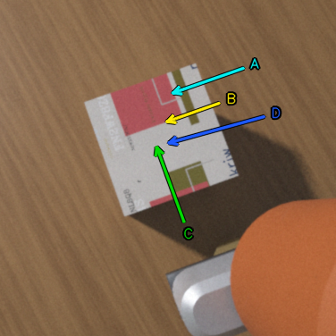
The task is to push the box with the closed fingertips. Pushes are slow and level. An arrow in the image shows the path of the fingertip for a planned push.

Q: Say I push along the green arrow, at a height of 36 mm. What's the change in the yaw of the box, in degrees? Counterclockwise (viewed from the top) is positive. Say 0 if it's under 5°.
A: 0
